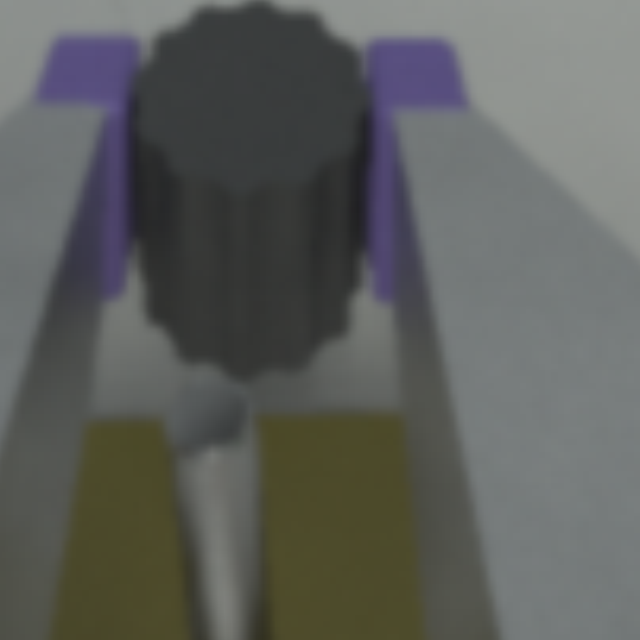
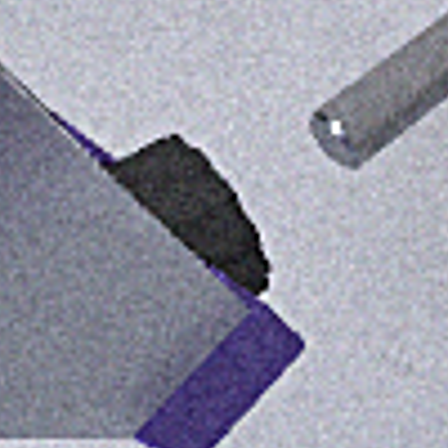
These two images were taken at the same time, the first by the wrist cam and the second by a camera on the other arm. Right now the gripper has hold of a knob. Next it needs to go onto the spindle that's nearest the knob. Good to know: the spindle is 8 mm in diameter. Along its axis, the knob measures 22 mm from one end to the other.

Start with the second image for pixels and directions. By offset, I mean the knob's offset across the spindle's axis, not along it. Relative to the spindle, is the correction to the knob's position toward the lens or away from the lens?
Toward the lens
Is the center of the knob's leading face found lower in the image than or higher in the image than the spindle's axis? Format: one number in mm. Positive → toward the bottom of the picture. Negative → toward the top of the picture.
-1.5
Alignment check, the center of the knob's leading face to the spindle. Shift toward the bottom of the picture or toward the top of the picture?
down
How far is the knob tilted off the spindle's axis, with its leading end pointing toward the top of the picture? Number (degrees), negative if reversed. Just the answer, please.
-6.2
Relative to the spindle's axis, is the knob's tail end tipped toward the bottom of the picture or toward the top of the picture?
up
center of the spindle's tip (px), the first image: x=209, y=413
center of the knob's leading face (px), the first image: x=250, y=271
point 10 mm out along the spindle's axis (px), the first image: x=200, y=329
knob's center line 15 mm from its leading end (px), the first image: x=250, y=150
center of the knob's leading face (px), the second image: x=216, y=212
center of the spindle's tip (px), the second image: x=330, y=143
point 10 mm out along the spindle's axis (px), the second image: x=258, y=198
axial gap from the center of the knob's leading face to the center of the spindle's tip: 13.1 mm
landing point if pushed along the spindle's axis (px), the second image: x=309, y=142
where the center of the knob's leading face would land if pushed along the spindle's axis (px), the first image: x=260, y=381
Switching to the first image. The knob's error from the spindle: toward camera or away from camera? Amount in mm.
Away from camera, 2.5 mm.
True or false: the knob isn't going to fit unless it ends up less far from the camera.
True
